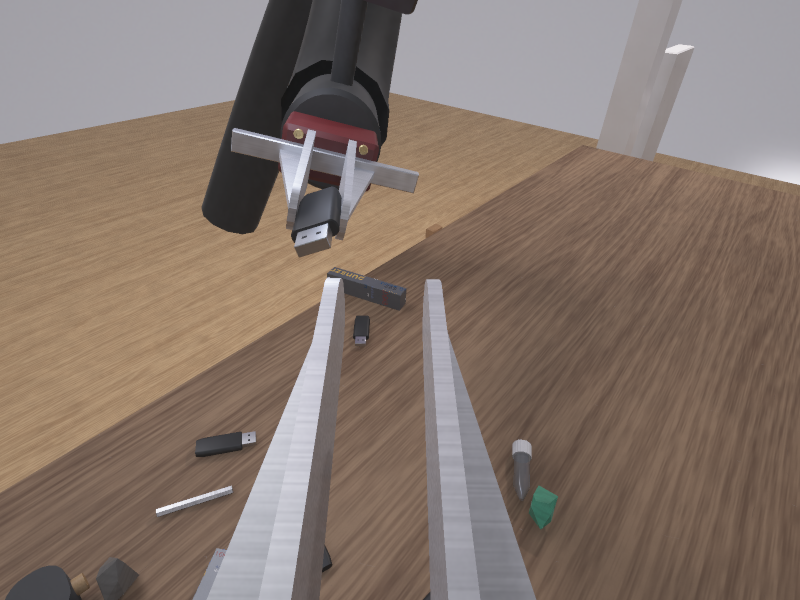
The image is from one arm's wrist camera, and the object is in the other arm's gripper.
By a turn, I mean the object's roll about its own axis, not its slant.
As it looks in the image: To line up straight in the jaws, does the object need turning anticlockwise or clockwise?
clockwise
